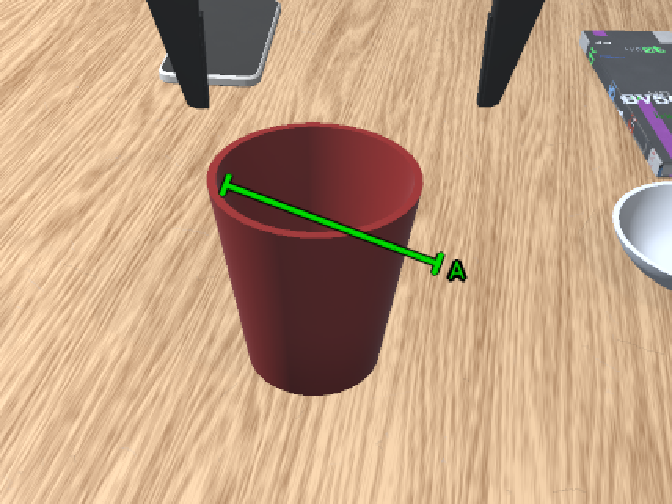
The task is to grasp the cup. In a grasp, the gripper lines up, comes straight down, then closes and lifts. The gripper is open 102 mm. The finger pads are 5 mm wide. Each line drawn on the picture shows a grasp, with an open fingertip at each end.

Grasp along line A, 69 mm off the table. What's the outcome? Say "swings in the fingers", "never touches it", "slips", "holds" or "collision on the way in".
holds
